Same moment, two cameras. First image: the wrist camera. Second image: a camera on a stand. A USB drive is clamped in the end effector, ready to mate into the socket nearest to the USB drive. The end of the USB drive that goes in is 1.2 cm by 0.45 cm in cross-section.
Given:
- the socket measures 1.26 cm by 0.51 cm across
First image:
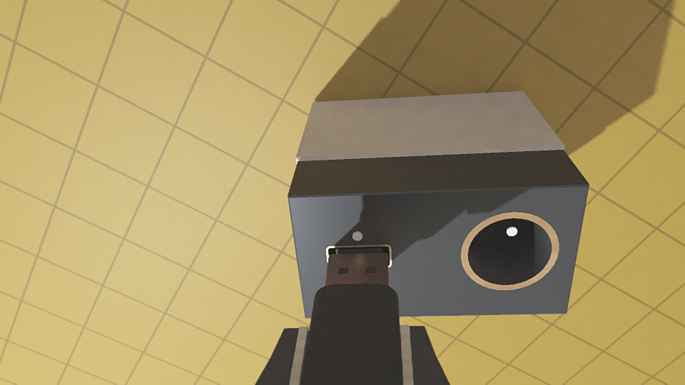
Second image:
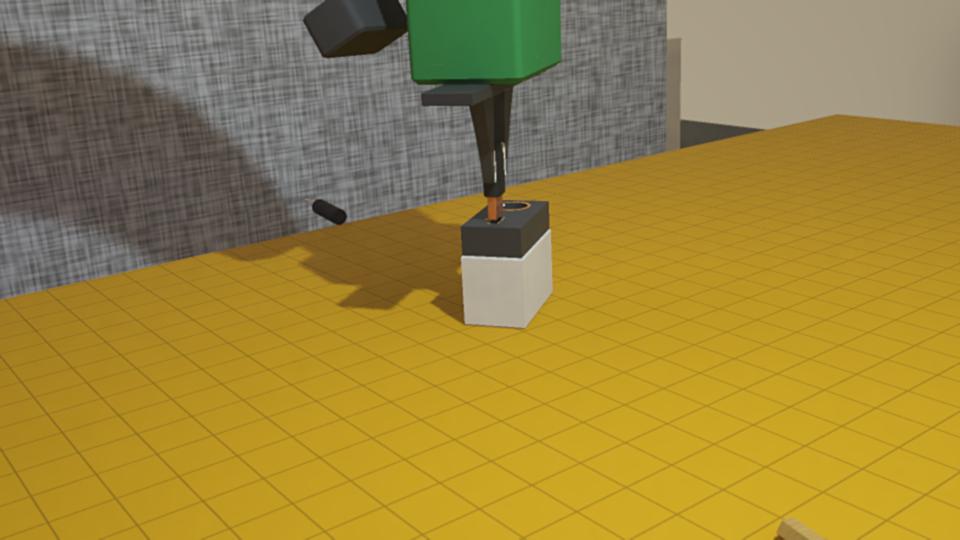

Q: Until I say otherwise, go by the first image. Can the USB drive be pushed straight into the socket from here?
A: Yes. It's lined up and straight, so guide it straight in.
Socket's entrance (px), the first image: (359, 257)
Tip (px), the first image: (358, 261)
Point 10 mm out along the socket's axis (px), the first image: (357, 288)
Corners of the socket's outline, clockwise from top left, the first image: (327, 247), (389, 245), (389, 266), (329, 267)
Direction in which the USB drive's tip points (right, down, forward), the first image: [0.06, -0.49, 0.87]
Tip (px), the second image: (495, 216)
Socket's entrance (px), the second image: (496, 220)
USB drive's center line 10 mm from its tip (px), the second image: (494, 198)
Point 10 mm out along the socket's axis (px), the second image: (495, 201)
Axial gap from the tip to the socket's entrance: 2 mm
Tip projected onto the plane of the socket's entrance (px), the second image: (496, 220)
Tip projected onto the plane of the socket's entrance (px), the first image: (359, 256)
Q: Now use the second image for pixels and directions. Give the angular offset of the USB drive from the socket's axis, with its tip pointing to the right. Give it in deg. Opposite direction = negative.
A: 0
